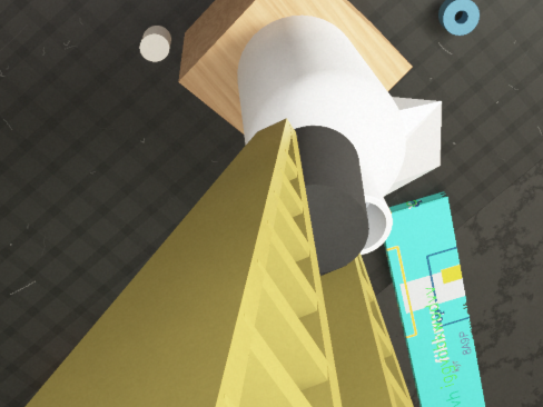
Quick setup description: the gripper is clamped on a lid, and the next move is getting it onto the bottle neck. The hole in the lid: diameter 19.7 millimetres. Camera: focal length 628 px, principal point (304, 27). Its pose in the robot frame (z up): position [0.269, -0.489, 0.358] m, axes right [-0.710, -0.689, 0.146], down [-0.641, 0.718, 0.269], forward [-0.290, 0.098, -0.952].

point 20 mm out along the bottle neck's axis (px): (377, 271)
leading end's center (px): (313, 165)
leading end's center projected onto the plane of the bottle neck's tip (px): (312, 161)

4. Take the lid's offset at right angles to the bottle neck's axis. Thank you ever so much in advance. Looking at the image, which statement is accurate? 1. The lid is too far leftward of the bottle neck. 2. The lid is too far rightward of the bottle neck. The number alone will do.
1

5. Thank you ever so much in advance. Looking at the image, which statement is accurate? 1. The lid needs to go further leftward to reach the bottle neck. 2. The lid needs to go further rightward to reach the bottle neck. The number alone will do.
2
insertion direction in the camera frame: [-0.15, -0.27, 0.95]
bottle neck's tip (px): (359, 226)
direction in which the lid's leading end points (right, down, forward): [0.00, -0.36, 0.93]
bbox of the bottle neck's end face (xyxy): [326, 195, 392, 255]
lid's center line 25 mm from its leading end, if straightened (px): (330, 217)

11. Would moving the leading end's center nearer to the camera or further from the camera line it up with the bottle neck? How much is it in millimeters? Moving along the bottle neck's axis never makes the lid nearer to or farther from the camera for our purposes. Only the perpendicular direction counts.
further, 24.4 mm

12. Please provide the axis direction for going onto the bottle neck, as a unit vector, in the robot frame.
[0.00, 0.00, -1.00]

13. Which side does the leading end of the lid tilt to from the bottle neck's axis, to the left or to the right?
right

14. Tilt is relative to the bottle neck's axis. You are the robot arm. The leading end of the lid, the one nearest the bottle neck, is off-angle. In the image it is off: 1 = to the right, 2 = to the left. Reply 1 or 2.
1

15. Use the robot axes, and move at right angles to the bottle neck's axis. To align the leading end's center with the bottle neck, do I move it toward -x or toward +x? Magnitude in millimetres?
-x, 24.5 mm
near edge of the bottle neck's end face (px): (349, 198)

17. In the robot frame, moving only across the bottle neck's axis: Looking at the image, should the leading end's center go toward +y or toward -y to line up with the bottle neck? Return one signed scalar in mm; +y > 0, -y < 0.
5.8
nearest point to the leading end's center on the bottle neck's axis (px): (361, 230)

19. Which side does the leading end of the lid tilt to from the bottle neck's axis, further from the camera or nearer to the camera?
nearer

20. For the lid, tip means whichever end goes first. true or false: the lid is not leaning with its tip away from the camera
true

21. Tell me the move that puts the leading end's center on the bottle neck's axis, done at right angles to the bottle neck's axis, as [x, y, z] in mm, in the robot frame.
[-24.5, 5.8, 0.0]
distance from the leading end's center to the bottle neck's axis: 25.1 mm
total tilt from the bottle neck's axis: 10°
